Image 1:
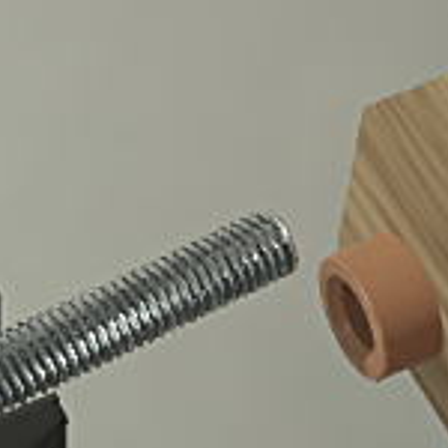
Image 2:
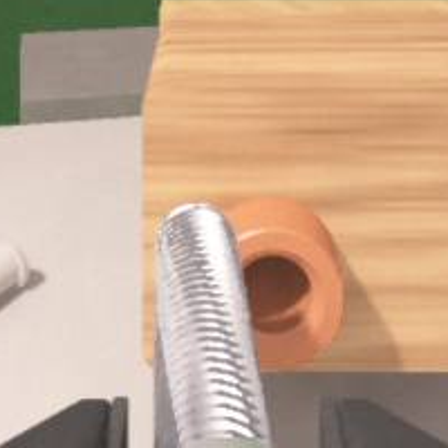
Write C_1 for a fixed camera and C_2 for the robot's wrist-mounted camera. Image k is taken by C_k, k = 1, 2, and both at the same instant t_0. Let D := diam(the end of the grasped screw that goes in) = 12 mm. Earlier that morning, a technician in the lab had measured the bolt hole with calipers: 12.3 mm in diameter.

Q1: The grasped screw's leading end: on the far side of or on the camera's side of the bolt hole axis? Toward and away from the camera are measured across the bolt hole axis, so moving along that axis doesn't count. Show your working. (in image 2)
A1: Image 2: tip at (195, 242), bolt hole at (273, 301)
Image 1: tip at (279, 240), bolt hole at (350, 320)
Let g be the gap along the axis, d the offset away from image 2's camera, and s the offset to the right in image 2
s ≈ -11.5 mm
In image 2 it looks -8.3 mm out along the axis: 0.49 g + 0.87 d + 0.06 s = -8.3
In image 1 it looks 5.5 mm out along the axis: 0.94 g + 0.3 d - 0.15 s = 5.5
Solving: g = 8.3 mm, d = -13.4 mm
Final answer: Camera's side

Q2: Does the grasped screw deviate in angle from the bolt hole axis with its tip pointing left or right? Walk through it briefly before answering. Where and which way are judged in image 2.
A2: Tip at (195, 242)
30 mm back along its center line: (205, 364)
If it were straight, that would be at (187, 372)
The difference has a component of 18.6 px right
At about 8.83 px/mm, that's 18.6 / 8.83 = 2.1 mm
Its rear end leans asin(2.1 / 30) = 4° that way, so its tip points left
Final answer: Left

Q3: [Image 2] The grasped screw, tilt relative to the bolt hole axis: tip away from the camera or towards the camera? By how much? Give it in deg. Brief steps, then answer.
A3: Tip at (195, 242)
30 mm back along its center line: (205, 364)
If it were straight, that would be at (187, 372)
The difference has a component of 7.5 px towards the camera
At about 8.83 px/mm, that's 7.5 / 8.83 = 0.8 mm
Its rear end leans asin(0.8 / 30) = 2° that way, so its tip points away from the camera
Final answer: Away, 2 deg
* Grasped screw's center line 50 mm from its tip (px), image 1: (6, 370)
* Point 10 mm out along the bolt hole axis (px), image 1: (297, 342)
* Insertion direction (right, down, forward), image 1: [0.86, -0.36, 0.36]
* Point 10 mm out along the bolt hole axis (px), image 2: (277, 339)
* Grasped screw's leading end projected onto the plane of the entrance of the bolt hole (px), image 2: (197, 216)
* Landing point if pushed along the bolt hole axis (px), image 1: (323, 222)

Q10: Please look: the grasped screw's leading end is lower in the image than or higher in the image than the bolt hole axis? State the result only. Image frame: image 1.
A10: Higher

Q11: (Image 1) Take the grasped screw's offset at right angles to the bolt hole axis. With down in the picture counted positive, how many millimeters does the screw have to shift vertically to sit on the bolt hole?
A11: 16.4 mm
